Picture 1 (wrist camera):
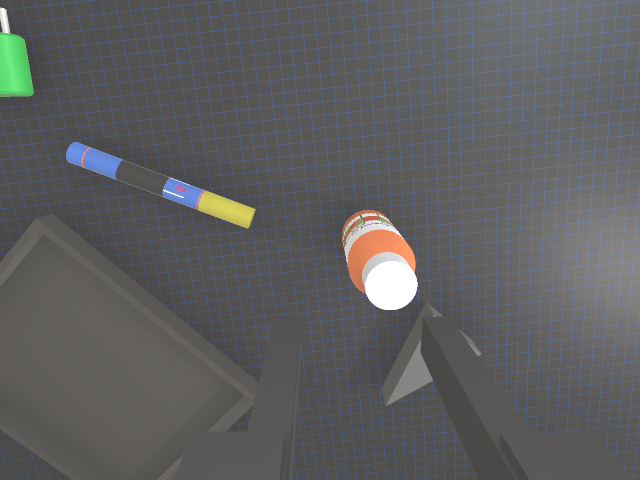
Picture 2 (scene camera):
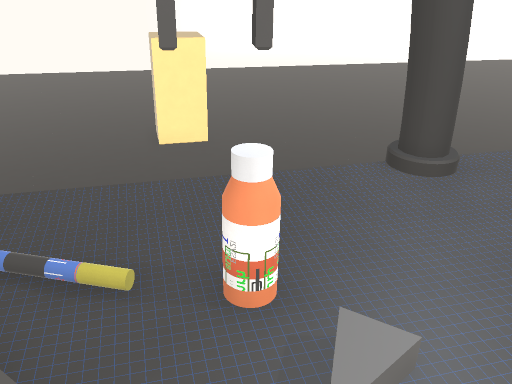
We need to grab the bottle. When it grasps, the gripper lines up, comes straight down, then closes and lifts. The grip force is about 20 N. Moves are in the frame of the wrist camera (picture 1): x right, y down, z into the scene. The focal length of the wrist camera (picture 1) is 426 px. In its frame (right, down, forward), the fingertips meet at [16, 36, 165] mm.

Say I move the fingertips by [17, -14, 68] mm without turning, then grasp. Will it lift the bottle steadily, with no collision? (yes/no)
yes

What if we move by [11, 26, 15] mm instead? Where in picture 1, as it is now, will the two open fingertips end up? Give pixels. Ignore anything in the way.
[328, 386] and [436, 386]

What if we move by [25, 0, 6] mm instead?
[364, 328] and [478, 329]

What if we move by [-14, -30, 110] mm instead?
[287, 248] and [358, 248]

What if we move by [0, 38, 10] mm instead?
[302, 417] and [414, 418]

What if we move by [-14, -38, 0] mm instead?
[266, 234] and [384, 234]

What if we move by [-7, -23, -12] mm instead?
[280, 274] and [407, 274]

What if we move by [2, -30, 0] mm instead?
[307, 255] and [426, 255]

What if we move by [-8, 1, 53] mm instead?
[291, 311] and [380, 311]
